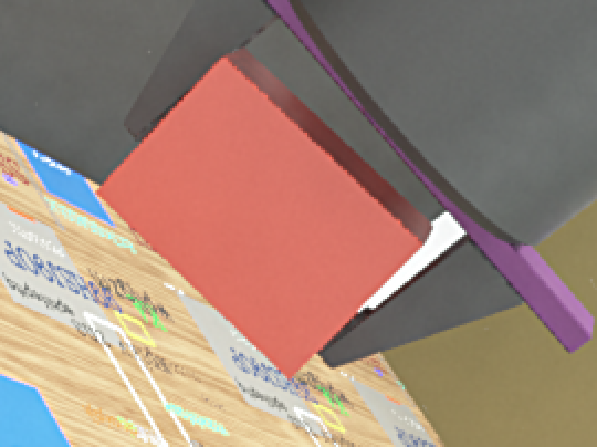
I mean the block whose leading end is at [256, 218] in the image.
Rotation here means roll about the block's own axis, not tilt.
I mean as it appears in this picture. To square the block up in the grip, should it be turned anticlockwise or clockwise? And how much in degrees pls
6° clockwise
